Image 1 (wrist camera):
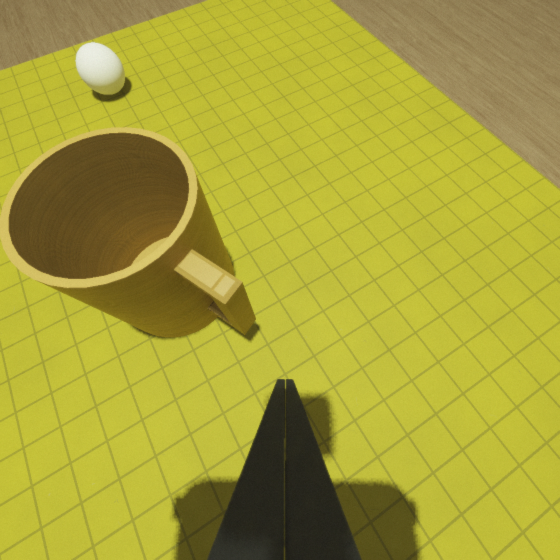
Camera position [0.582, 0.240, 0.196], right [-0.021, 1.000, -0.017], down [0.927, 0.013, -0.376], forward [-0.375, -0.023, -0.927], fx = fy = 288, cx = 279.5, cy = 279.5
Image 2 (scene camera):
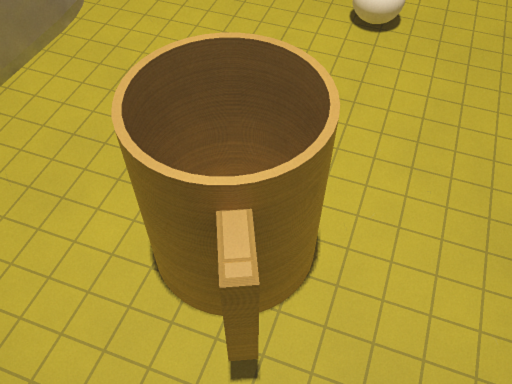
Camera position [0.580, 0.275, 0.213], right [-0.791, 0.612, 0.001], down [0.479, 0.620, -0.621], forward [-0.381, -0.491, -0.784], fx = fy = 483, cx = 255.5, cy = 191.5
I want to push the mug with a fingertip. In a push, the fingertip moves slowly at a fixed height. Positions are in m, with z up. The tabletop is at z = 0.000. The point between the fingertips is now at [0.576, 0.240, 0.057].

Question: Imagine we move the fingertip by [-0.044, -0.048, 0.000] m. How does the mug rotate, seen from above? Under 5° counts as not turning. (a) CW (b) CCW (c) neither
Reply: c

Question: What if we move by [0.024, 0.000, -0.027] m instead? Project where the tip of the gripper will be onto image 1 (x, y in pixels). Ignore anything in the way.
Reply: [284, 435]

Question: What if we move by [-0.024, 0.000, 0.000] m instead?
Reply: [285, 332]

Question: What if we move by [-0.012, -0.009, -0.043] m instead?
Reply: [270, 366]

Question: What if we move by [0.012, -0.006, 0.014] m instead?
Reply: [268, 414]
